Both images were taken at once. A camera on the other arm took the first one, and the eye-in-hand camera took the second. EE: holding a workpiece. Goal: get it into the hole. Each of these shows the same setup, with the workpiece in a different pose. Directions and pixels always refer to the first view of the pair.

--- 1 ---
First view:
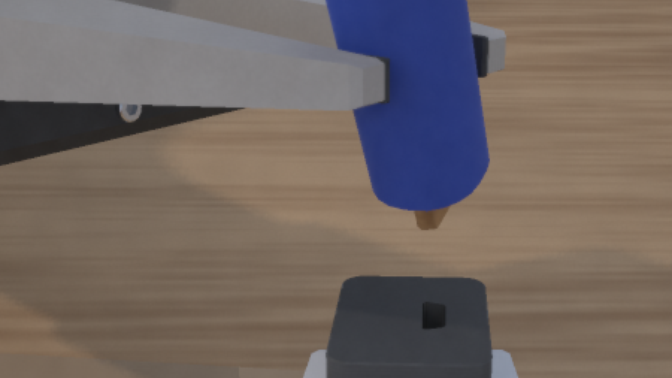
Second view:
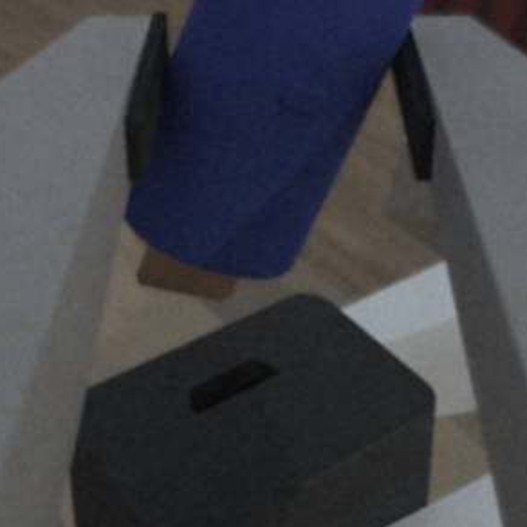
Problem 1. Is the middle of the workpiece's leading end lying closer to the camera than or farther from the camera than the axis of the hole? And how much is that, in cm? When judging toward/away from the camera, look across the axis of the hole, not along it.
Farther, 0.47 cm
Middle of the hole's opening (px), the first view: (433, 315)

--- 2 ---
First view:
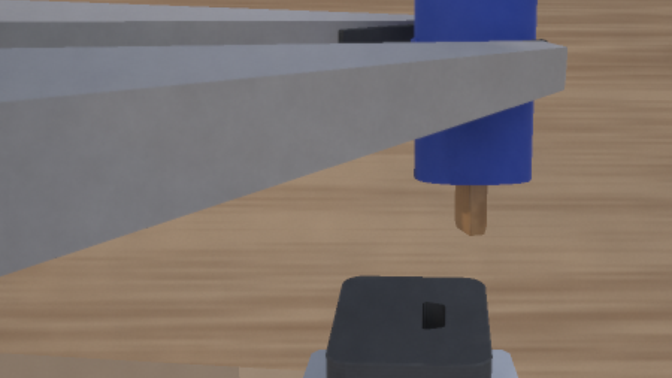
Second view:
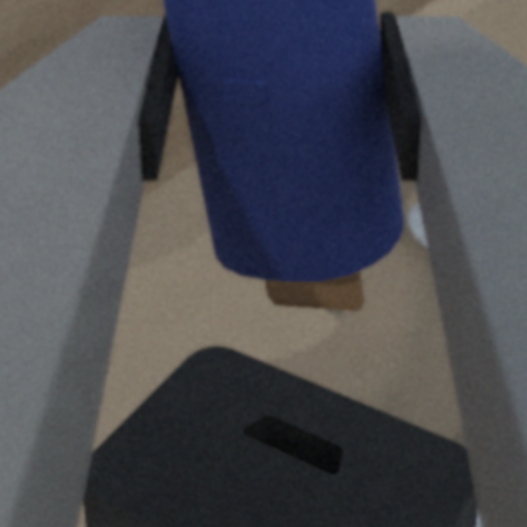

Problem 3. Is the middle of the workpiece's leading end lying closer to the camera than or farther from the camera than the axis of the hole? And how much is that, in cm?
Farther, 0.05 cm
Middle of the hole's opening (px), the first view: (433, 315)
